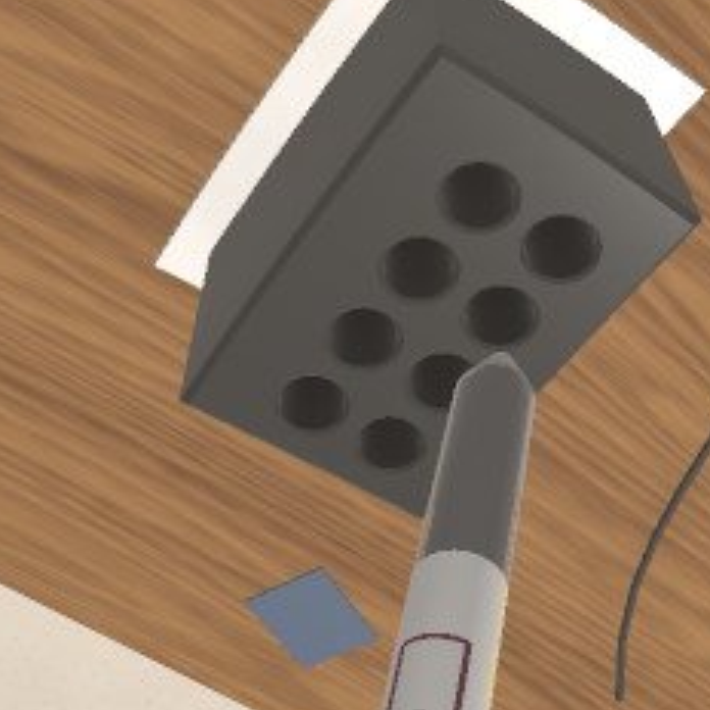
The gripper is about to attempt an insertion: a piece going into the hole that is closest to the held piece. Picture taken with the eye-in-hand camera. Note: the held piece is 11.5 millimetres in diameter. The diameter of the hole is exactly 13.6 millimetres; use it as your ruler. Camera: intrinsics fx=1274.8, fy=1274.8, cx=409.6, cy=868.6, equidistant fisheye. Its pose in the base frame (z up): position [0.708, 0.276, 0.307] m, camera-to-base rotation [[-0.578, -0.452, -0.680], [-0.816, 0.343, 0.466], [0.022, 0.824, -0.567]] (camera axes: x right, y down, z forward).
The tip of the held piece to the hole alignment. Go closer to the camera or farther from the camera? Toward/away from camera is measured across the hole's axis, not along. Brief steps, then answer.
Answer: Tip at [501, 360], hole at [479, 197]
Gap along the axis ≈ 52.5 mm
Pushed straight in, it lands at [479, 208]
Its miss has a component of 10.7 px farther from the camera
Scale that way ≈ 4.83 px/mm
Offset = 10.7 / 4.83 = 2.2 mm
Answer: Closer
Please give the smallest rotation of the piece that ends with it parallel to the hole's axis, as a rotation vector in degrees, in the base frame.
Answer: [8, -6, 0]
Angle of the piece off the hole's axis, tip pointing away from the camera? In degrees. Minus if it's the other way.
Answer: +2
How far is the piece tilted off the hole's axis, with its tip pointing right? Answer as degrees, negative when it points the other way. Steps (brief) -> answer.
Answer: Tip at [501, 360]
50 mm back along its center line: [460, 581]
If it were straight, that would be at [532, 585]
The difference has a component of 71.4 px left
At about 8.38 px/mm, that's 71.4 / 8.38 = 8.5 mm
Its rear end leans asin(8.5 / 50) = 10° that way, so its tip points right
Answer: +10
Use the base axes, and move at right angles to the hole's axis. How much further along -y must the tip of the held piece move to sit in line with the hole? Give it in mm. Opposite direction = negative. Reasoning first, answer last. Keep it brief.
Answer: Move right ≈ 0.3 mm, along [-0.44, -0.90, 0.00]
Move farther from the camera ≈ -2.2 mm, along [-0.90, 0.44, 0.00]
y: 0.3 × -0.9 + -2.2 × 0.44 = -1.2 mm
Answer: +1.2
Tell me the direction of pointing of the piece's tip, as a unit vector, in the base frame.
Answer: [-0.10, -0.14, -0.98]
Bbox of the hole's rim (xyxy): [441, 164, 516, 230]
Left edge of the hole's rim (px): [441, 203]
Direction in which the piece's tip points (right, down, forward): [0.15, -0.81, 0.56]
